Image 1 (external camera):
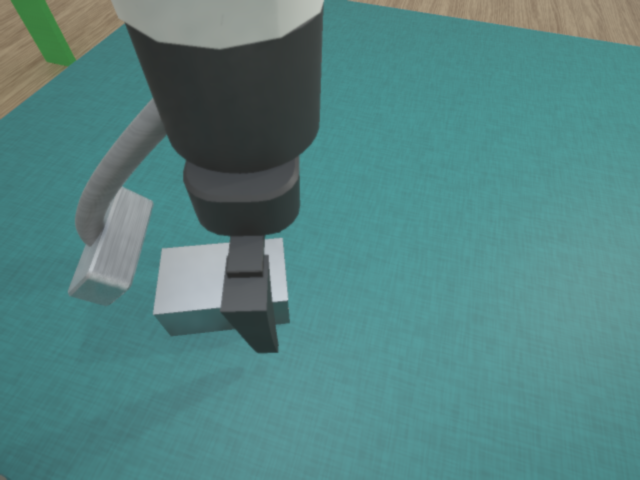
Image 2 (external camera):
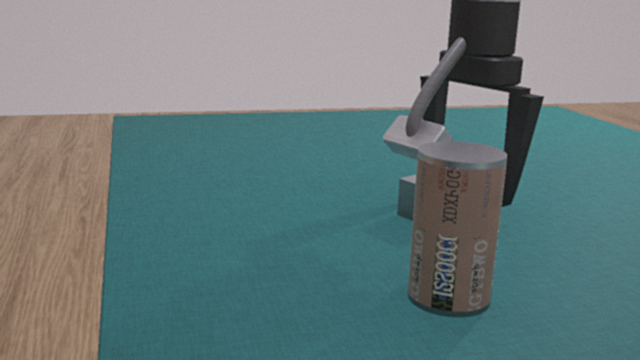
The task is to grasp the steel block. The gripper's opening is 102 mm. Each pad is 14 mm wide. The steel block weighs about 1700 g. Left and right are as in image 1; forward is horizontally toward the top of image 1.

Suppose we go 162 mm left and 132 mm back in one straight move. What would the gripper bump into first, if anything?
The steel block
